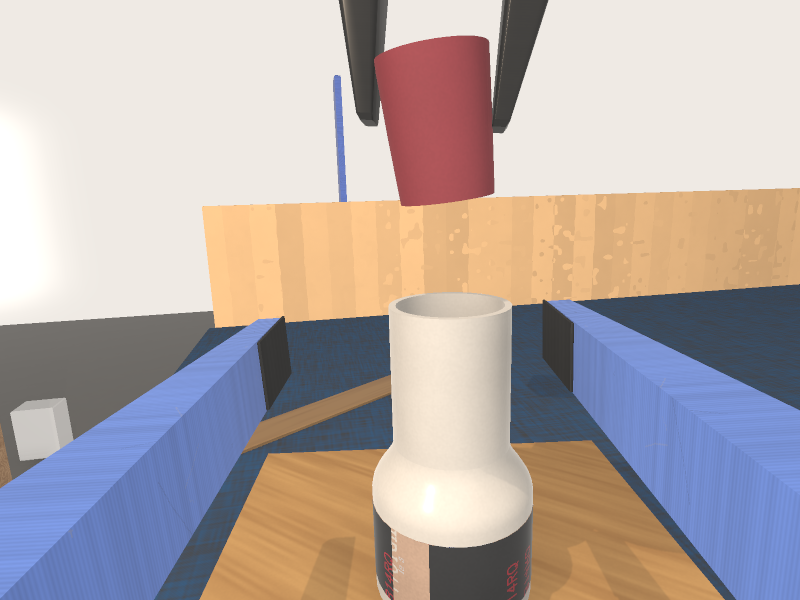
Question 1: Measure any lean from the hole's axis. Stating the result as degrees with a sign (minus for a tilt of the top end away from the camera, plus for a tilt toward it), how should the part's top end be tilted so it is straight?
-4°
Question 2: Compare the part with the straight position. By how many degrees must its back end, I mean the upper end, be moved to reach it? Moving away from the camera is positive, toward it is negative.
+4°
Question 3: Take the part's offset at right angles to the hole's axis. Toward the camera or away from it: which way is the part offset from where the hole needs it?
Away
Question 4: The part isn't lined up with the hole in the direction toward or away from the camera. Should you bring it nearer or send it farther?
Nearer
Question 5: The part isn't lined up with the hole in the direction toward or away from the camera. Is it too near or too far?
Too far
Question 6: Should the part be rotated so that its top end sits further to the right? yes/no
yes
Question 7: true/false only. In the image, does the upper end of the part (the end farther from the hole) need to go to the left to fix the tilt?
false
